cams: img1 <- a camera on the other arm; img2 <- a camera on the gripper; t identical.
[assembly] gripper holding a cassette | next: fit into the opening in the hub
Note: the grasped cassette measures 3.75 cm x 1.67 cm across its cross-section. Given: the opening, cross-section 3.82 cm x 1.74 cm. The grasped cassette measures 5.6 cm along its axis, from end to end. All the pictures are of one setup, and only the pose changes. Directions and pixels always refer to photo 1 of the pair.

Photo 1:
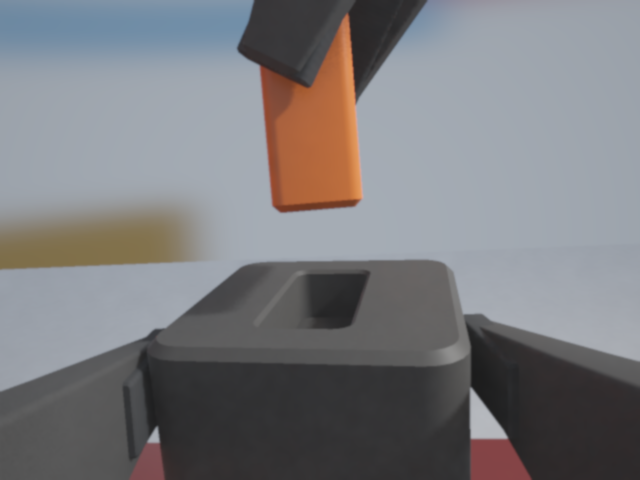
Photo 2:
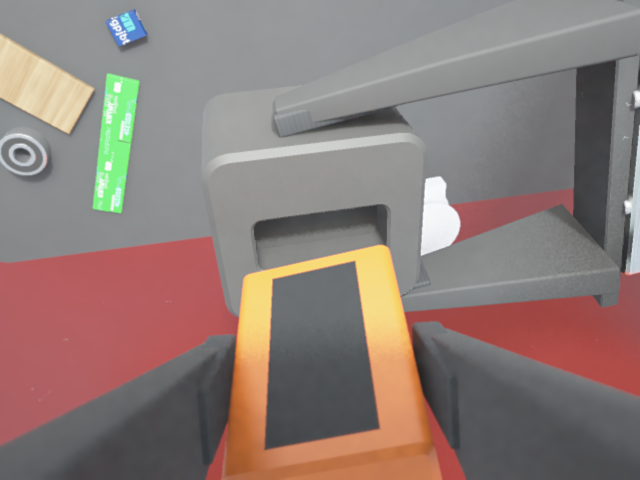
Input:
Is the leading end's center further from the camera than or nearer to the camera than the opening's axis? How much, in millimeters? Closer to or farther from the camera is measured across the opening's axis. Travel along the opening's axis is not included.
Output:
further, 3.6 mm
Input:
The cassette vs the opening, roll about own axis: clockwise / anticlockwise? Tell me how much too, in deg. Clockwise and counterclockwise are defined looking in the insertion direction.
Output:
anticlockwise, 11.6°
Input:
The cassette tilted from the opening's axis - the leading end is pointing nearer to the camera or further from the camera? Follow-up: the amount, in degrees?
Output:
nearer, 7.9°
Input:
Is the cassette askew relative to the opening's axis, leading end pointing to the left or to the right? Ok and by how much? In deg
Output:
right, 1.3°
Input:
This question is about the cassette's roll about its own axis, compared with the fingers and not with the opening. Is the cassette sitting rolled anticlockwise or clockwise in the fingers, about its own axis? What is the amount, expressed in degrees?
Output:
anticlockwise, 11.6°
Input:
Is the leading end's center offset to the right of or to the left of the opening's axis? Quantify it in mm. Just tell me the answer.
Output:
right, 0.7 mm

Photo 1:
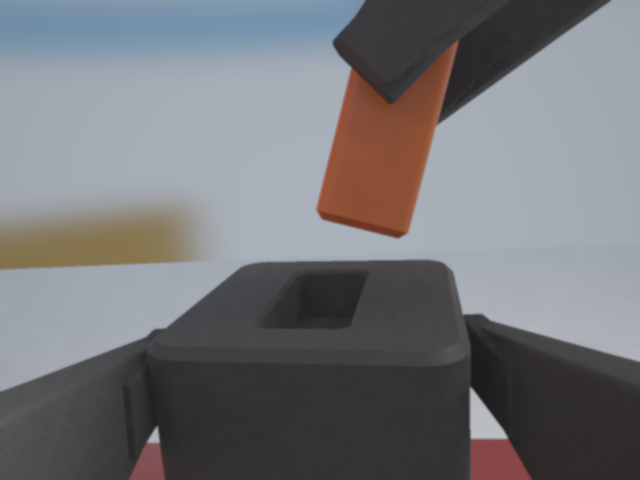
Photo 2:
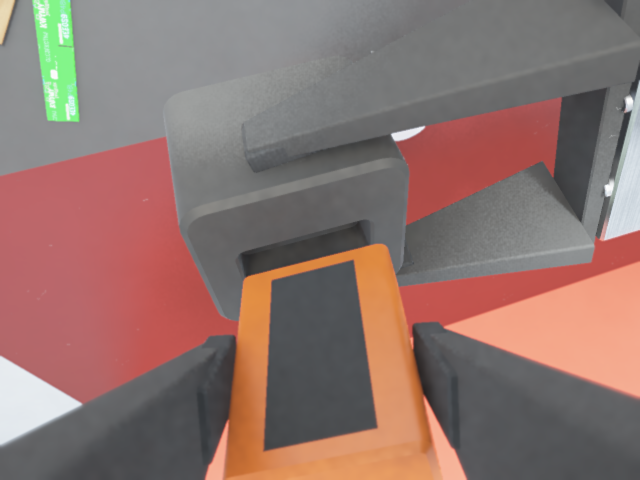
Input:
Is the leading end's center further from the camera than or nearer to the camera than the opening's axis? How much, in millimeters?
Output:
nearer, 1.9 mm
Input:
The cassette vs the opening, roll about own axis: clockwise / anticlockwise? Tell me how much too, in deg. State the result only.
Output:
anticlockwise, 9.1°
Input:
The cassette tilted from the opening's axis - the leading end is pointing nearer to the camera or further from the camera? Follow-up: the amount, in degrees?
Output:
nearer, 8.7°
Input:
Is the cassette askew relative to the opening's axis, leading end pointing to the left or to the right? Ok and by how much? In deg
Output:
left, 17.3°
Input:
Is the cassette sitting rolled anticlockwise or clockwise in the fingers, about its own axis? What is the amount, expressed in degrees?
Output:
anticlockwise, 13.6°
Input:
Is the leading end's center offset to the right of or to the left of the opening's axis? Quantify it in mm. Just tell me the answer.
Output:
right, 8.2 mm

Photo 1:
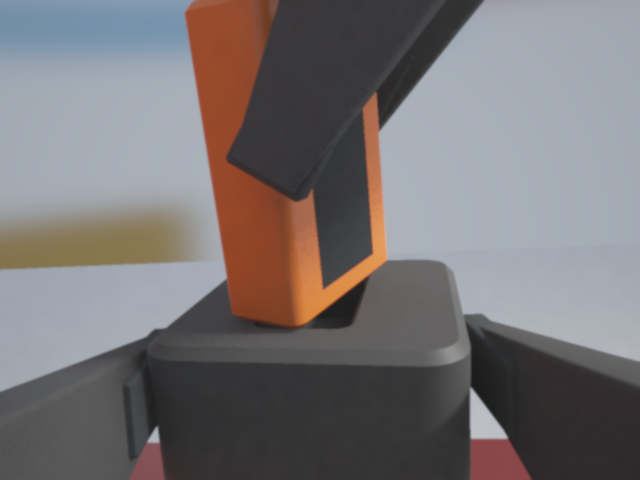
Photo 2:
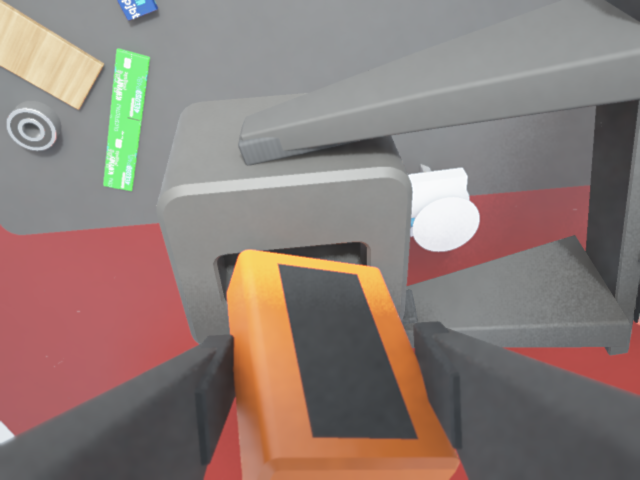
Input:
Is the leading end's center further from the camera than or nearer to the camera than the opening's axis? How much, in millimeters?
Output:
nearer, 2.4 mm
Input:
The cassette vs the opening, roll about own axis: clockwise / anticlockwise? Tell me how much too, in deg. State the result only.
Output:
clockwise, 21.8°
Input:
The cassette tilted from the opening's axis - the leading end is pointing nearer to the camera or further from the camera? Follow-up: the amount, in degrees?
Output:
further, 5.2°
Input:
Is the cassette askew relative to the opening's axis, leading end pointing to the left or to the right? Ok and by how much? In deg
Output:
right, 2.3°
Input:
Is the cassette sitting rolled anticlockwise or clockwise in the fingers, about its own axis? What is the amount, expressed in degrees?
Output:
clockwise, 22.0°
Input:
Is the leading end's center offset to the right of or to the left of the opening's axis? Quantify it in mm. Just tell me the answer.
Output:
left, 0.4 mm

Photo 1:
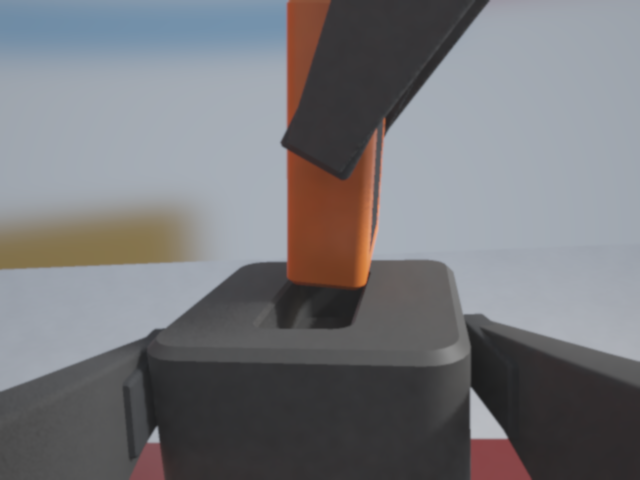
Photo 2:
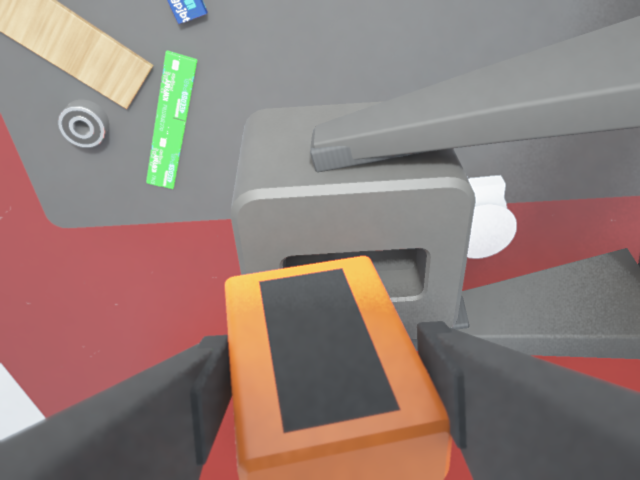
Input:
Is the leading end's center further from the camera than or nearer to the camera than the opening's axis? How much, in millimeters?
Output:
further, 14.2 mm
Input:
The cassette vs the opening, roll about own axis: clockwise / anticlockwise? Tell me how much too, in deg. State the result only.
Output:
0.0°
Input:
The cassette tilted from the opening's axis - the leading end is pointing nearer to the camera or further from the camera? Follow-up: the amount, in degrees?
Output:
further, 9.9°
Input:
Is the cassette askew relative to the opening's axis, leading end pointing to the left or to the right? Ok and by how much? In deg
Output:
left, 4.6°
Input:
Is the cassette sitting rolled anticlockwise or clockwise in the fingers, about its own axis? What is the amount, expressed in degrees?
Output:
anticlockwise, 0.5°
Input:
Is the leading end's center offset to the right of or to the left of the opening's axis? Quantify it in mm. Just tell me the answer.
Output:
right, 4.5 mm

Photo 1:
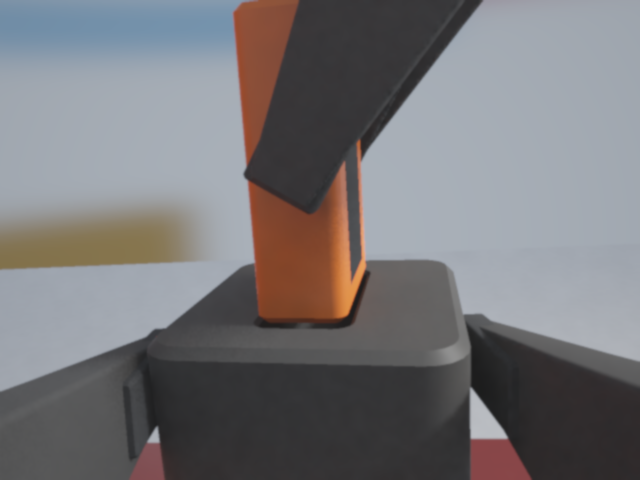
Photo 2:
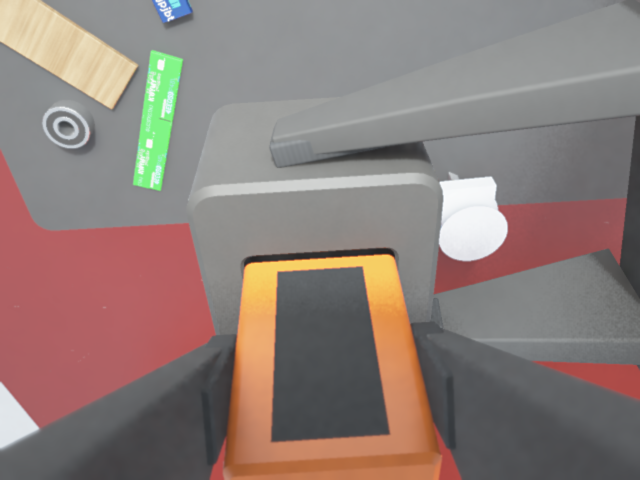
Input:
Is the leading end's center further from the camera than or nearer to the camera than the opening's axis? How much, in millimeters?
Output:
0.0 mm
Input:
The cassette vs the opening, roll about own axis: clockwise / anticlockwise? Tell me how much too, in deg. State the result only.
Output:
0.0°
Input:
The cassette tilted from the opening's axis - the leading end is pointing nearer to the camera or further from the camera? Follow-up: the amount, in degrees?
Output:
0.0°
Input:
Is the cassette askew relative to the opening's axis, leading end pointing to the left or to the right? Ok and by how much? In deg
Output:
0.0°
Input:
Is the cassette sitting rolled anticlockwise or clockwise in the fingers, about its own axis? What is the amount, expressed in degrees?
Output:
0.0°
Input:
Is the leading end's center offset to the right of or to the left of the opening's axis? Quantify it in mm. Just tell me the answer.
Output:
0.0 mm
